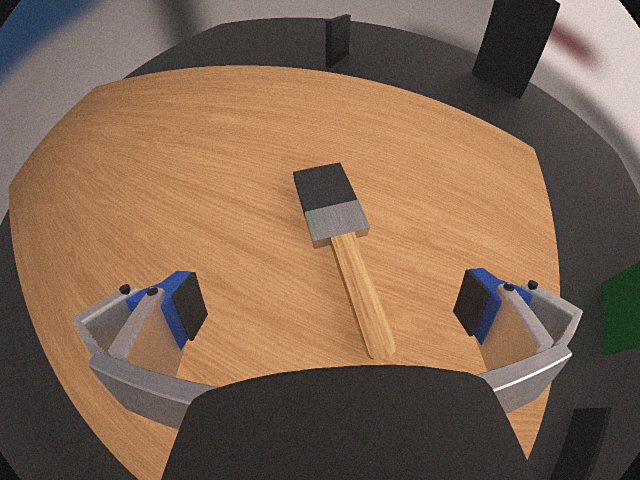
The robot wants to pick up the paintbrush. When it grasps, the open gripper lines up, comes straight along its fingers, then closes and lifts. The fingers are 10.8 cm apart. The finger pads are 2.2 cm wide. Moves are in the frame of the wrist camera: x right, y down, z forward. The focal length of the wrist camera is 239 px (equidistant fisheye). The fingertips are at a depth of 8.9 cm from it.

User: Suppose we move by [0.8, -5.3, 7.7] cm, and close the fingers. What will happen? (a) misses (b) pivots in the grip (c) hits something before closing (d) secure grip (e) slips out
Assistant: a

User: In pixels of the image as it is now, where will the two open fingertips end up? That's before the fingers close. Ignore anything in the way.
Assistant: [262, 198] and [410, 198]

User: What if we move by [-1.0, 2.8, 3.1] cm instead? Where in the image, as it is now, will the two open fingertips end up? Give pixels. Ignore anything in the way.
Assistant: [216, 329] and [409, 330]

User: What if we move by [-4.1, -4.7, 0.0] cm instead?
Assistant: [134, 188] and [367, 173]

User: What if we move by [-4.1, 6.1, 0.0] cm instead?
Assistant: [155, 392] and [359, 417]

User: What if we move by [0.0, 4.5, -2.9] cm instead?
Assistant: [187, 422] and [474, 416]
